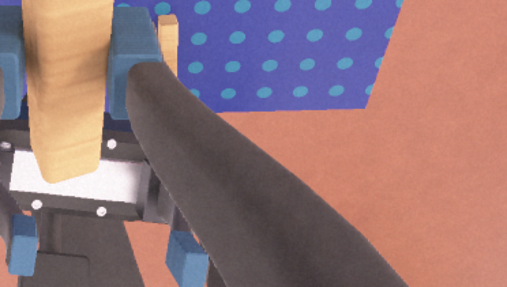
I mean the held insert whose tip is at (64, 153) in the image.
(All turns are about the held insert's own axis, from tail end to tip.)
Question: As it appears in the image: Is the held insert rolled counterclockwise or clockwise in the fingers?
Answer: Counterclockwise
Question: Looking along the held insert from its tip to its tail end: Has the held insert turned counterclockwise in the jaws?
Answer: No
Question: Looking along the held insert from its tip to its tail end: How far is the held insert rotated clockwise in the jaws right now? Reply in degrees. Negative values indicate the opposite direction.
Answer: 19
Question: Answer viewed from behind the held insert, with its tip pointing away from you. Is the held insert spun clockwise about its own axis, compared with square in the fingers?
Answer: No
